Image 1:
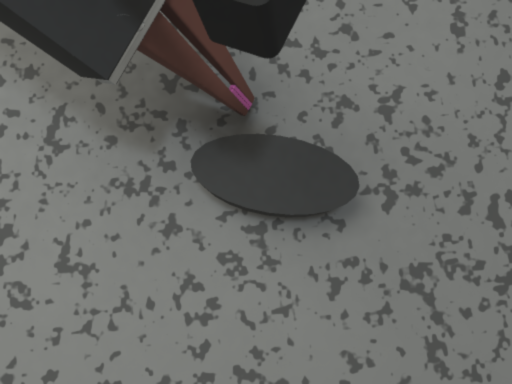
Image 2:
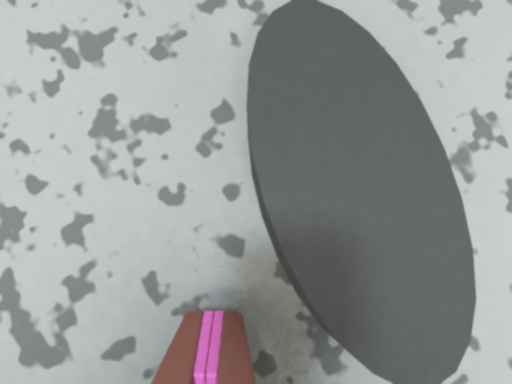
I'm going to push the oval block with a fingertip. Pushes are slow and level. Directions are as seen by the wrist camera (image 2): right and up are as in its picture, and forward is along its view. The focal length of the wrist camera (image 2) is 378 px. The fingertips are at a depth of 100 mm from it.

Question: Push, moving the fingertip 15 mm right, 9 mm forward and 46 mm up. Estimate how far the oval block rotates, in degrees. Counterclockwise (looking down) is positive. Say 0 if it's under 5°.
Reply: -15

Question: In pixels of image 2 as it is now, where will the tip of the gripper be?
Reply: (268, 147)
